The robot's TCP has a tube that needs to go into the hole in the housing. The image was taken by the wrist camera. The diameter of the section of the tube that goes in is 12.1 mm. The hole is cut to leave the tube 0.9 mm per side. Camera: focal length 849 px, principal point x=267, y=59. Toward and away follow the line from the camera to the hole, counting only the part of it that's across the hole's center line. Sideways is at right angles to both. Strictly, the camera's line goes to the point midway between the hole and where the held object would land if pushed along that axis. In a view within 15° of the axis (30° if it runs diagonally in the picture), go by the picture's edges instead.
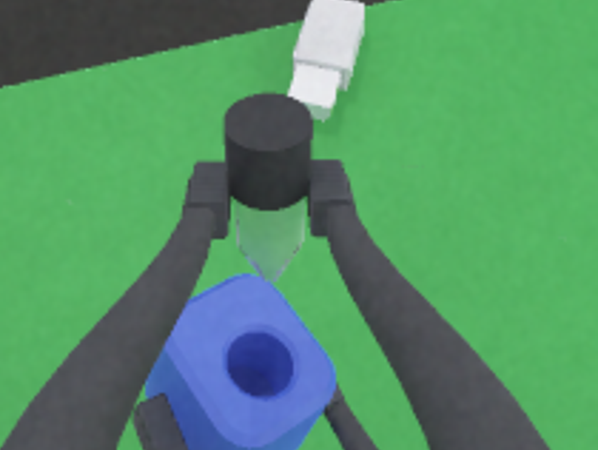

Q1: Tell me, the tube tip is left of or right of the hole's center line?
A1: left
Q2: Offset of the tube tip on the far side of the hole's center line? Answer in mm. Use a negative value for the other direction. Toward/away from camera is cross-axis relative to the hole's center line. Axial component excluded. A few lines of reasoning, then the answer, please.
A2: Tip at x=270, y=276, hole at x=261, y=360
Gap along the axis ≈ 19.0 mm
Pushed straight in, it lands at x=248, y=326
Its miss has a component of 25.2 px away from the camera
Scale that way ≈ 4.51 px/mm
Offset = 25.2 / 4.51 = 5.6 mm
=> 5.6
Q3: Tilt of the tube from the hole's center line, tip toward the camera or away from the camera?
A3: toward
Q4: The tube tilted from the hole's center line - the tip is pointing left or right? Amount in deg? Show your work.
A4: Tip at x=270, y=276
30 mm back along its center line: x=268, y=159
If it were straight, that would be at x=312, y=180
The difference has a component of 49.1 px left
At about 6.03 px/mm, that's 49.1 / 6.03 = 8.1 mm
Its tail end leans asin(8.1 / 30) = 16° that way, so its tip points right
=> right, 16°
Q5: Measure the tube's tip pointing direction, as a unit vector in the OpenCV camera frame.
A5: [0.01, 0.81, 0.59]
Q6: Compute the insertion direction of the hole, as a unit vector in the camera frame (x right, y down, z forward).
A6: [-0.23, 0.70, 0.67]
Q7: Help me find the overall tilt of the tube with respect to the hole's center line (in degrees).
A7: 16°
